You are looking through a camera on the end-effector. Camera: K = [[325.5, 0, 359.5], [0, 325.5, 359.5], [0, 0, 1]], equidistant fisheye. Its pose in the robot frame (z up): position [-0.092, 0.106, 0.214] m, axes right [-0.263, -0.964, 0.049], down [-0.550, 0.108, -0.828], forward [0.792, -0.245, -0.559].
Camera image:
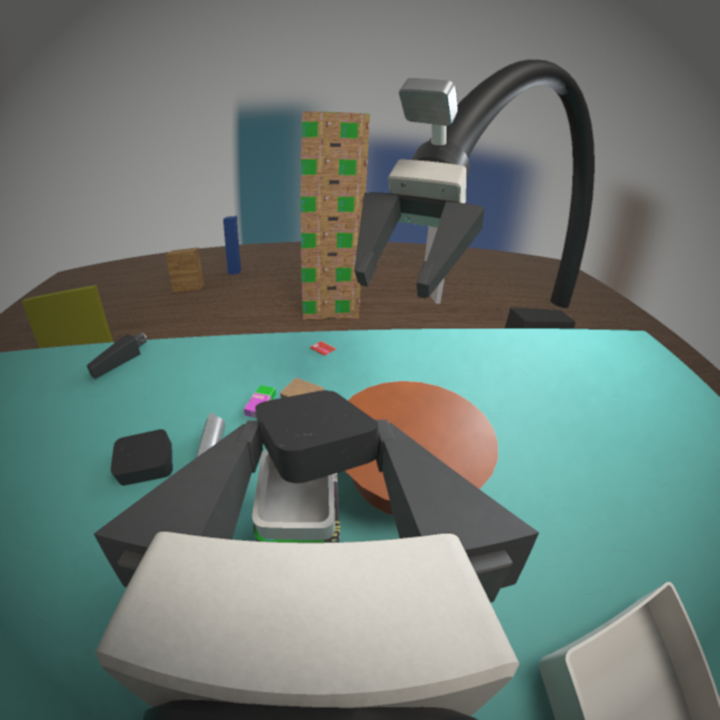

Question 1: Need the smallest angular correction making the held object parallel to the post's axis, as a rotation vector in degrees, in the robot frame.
[-1, -19, 0]

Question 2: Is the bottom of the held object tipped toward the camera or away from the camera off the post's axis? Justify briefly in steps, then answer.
If it were straight, the held object would be seen about 41° from end-on
It's seen about 61° from end-on
Its rear end leans 61 - 41 = 20° away from the camera, so its bottom points toward the camera
Answer: Toward

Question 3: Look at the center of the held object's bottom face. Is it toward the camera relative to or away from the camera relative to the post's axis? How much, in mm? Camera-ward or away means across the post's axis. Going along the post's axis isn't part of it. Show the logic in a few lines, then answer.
Bottom at [313, 444], post at [294, 484]
Gap along the axis ≈ 26.8 mm
Pushed straight on, it lands at [316, 476]
Its miss has a component of 5.8 px away from the camera
Scale that way ≈ 1.53 px/mm
Offset = 5.8 / 1.53 = 3.8 mm
Answer: Away, 3.8 mm

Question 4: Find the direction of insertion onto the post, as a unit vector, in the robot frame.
[0.00, 0.00, -1.00]

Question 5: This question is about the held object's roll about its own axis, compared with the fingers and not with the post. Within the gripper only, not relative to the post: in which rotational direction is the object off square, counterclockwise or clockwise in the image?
Counterclockwise

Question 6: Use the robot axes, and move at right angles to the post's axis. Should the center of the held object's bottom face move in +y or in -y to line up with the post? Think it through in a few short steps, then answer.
Move right ≈ -12.0 mm, along [-0.05, -1.00, 0.00]
Move away from the camera ≈ -3.8 mm, along [1.00, -0.05, 0.00]
y: -12.0 × -1.0 + -3.8 × -0.05 = 12.2 mm
Answer: +y

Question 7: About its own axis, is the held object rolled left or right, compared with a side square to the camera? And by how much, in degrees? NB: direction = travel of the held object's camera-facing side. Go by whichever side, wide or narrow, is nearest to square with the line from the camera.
Right, 19 deg

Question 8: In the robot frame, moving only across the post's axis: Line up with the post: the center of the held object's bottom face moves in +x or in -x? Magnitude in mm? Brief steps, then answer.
Move right ≈ -12.0 mm, along [-0.05, -1.00, 0.00]
Move away from the camera ≈ -3.8 mm, along [1.00, -0.05, 0.00]
x: -12.0 × -0.05 + -3.8 × 1.0 = -3.2 mm
Answer: -x, 3.2 mm

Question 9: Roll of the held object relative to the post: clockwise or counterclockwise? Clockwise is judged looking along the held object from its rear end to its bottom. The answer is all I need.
Counterclockwise

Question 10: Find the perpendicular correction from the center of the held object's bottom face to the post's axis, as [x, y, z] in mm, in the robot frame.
[-3.2, 12.2, 0.0]
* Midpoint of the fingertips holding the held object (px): [317, 435]
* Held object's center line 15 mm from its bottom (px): [311, 415]
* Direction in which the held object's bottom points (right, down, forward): [0.02, 0.97, 0.26]
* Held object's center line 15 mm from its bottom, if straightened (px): [312, 421]
